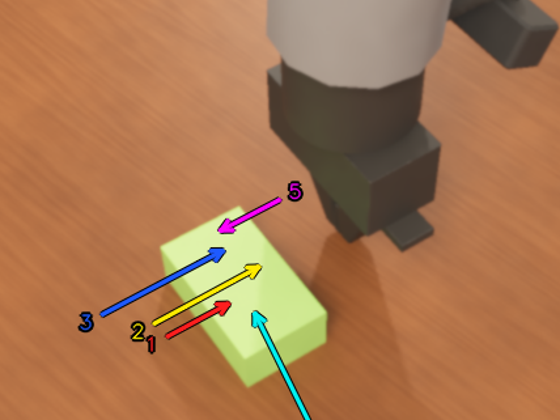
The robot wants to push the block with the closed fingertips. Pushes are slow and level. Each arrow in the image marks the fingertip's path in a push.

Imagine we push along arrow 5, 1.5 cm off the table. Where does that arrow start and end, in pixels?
From [279, 200] to [221, 230]

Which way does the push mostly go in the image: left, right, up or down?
left

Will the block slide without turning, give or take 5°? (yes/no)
no
